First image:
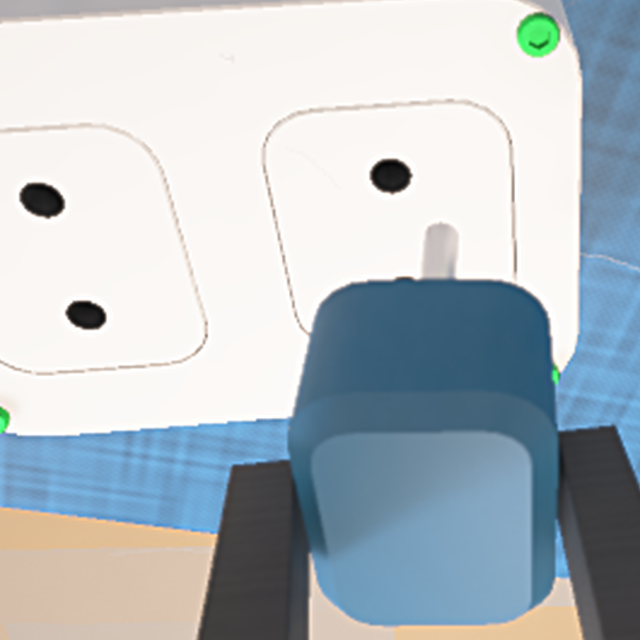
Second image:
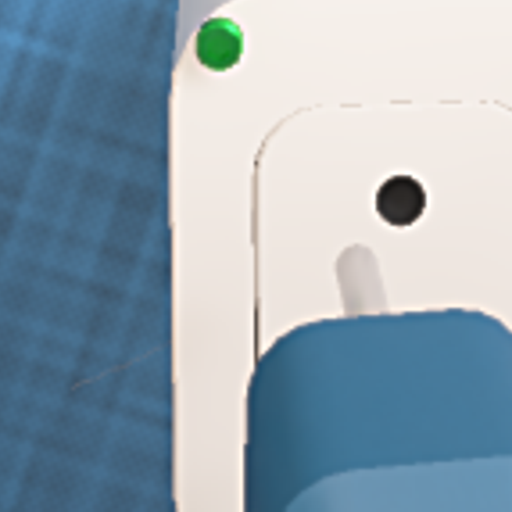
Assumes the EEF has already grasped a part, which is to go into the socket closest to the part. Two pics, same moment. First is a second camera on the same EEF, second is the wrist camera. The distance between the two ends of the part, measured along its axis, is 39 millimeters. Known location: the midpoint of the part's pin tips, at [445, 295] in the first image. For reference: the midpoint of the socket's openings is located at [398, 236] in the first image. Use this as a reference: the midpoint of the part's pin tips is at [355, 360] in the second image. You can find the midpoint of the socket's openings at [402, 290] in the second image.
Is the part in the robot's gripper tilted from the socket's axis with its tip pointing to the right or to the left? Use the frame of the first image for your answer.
Right
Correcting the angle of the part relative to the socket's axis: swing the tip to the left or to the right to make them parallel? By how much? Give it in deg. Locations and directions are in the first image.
5° left
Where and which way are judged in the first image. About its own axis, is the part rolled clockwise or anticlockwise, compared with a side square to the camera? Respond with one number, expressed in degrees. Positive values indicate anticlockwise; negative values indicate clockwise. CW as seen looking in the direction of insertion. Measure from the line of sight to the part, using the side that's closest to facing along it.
+6
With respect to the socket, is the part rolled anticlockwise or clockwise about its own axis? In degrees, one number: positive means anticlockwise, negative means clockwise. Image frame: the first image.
-1
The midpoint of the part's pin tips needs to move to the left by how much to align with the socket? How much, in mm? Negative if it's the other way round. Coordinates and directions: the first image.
+6.0
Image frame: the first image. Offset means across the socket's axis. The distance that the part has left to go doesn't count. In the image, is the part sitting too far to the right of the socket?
Yes
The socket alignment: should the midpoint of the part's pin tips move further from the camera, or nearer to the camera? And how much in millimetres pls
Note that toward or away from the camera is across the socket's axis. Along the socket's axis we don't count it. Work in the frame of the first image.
1.0 mm nearer
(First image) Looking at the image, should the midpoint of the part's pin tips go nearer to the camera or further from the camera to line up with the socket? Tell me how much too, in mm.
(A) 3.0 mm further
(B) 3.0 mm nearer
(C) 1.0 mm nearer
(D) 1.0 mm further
C
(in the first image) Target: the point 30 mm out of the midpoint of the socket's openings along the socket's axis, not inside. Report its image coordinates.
[398, 386]
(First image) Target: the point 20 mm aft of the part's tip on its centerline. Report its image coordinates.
[438, 404]
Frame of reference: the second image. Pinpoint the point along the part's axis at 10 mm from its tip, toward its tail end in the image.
[371, 436]
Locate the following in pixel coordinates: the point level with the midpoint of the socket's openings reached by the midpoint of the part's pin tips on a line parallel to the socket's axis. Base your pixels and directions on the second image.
[347, 279]
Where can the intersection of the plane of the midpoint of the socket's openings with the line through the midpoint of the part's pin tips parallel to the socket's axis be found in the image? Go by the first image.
[442, 241]
